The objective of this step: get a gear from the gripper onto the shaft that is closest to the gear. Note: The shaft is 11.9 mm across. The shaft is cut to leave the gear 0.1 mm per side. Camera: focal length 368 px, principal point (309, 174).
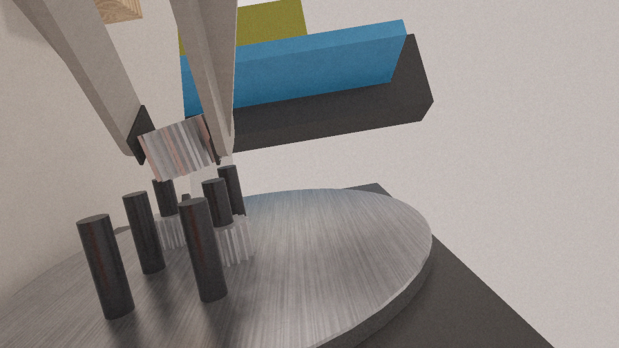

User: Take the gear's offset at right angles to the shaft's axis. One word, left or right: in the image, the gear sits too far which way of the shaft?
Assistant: right

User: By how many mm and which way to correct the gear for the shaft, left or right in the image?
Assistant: 3.0 mm left

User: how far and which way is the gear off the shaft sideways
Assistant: 3.0 mm right

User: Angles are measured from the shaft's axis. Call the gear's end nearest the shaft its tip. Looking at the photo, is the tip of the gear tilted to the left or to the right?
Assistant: To the right.

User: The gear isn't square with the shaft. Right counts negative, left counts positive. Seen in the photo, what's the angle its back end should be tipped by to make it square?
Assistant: -10°
